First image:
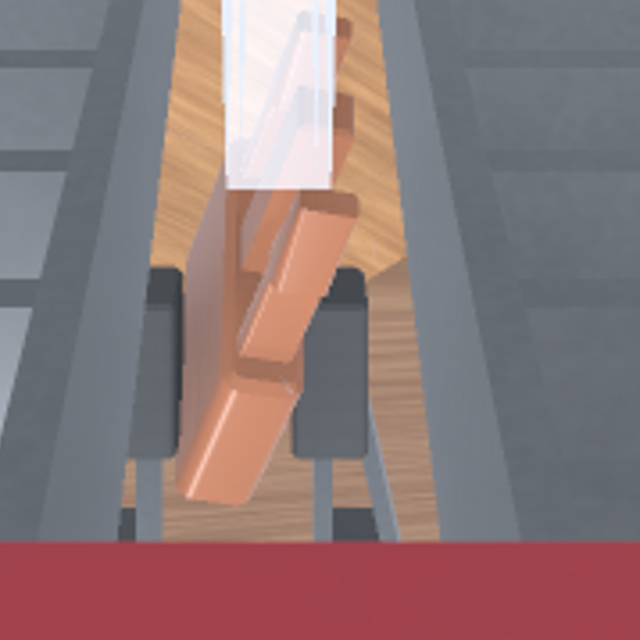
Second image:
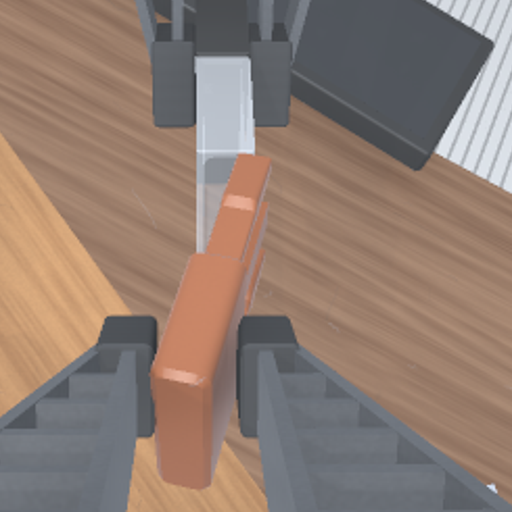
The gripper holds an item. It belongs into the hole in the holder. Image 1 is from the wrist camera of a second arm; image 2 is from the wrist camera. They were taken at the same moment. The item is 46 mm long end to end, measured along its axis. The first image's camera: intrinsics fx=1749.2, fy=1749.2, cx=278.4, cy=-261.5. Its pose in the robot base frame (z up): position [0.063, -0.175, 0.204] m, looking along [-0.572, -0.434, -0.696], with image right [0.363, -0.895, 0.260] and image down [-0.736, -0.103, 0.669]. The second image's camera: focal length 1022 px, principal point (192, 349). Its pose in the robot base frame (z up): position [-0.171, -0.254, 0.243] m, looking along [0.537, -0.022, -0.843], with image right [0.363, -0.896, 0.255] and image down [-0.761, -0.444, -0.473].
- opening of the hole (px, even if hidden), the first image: (278, 66)
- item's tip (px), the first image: (327, 108)
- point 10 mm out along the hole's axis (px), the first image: (278, 137)
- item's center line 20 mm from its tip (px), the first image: (275, 232)
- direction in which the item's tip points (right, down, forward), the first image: [0.25, -0.77, -0.59]
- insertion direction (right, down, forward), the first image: [0.00, -0.82, -0.58]
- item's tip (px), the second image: (252, 208)
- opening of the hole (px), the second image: (223, 220)
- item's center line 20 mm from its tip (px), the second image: (224, 299)
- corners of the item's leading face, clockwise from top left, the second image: (237, 152), (272, 158), (264, 259), (234, 253)
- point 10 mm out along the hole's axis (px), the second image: (224, 263)
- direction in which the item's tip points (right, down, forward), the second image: [0.25, -0.79, 0.56]
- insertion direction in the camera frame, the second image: [0.00, -0.79, 0.62]
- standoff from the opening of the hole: 1 mm
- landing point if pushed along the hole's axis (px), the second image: (251, 203)
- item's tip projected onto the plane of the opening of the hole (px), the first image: (327, 98)
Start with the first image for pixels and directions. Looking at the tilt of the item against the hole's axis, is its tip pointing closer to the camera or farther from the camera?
closer
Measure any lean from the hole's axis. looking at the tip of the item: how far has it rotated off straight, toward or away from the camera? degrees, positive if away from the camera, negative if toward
-2°
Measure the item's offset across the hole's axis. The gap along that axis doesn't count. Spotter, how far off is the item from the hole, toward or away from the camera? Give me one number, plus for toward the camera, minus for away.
+4 mm
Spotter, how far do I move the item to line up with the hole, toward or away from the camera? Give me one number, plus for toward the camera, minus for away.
-4 mm
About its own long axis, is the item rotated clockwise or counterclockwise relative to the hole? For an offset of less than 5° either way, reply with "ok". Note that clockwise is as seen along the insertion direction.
ok
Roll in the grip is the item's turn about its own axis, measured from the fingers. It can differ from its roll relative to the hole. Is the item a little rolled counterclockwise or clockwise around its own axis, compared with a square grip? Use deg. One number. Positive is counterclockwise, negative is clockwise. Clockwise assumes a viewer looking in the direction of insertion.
0
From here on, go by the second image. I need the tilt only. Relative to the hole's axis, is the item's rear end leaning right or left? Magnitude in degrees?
15° left
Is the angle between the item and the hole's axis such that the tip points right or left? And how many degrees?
15° right
